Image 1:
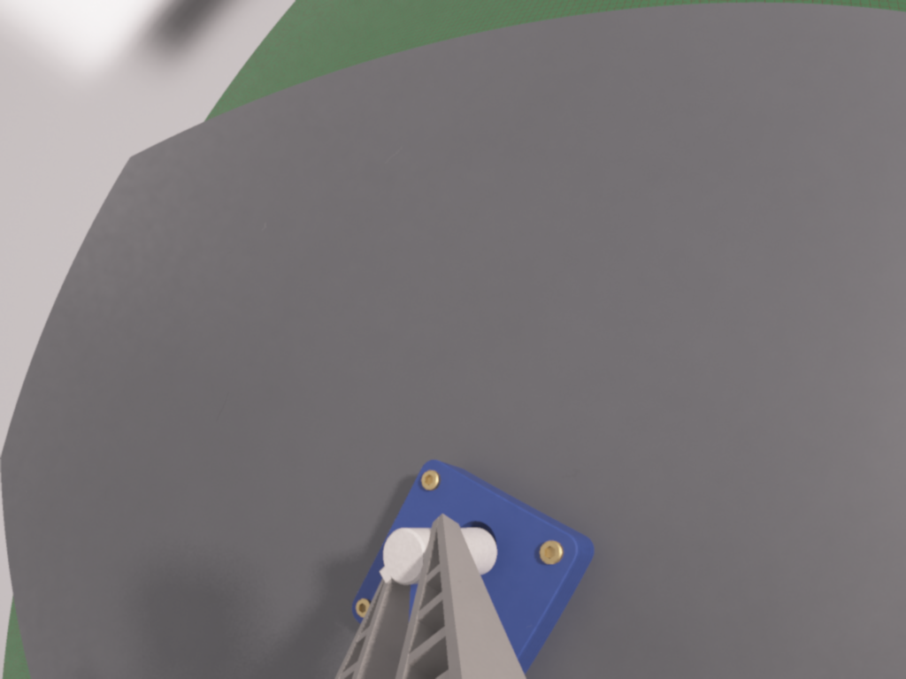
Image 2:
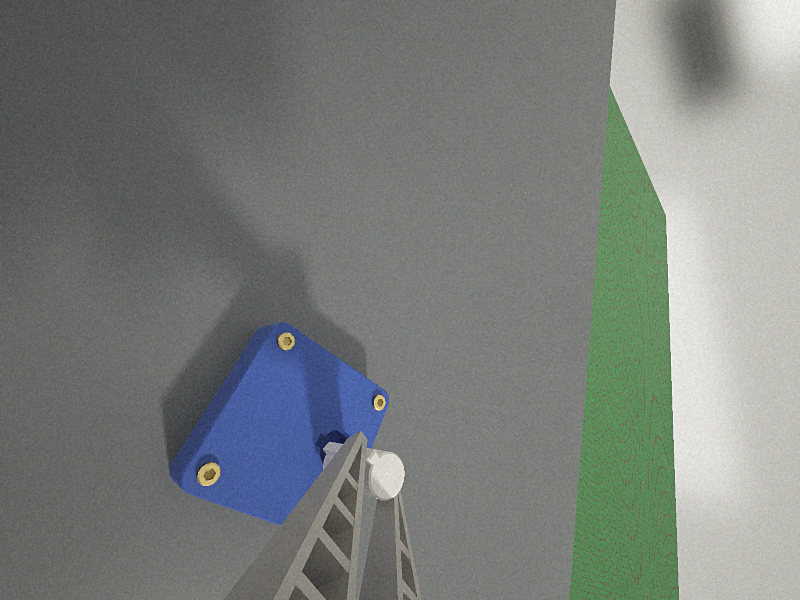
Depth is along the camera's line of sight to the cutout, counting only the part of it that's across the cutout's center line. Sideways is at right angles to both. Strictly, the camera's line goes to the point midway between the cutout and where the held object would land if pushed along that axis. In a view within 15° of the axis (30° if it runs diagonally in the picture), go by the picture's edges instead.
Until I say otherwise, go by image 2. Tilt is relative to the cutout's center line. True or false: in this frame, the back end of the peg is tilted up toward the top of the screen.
True
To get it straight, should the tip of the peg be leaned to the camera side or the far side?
Lean it 6° to the camera side.
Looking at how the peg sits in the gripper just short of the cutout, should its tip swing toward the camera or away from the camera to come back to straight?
Its tip should swing 6° toward the camera.
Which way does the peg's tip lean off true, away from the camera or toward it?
Away
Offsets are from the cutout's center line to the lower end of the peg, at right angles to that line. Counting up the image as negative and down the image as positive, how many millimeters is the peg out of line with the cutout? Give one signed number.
+3.7 mm
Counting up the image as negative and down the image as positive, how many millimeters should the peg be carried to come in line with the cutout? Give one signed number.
-3.7 mm
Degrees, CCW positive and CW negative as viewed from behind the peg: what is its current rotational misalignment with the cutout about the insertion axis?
-22°
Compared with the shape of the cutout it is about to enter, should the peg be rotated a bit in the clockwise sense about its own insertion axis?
No
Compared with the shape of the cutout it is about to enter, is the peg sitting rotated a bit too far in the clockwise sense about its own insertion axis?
Yes
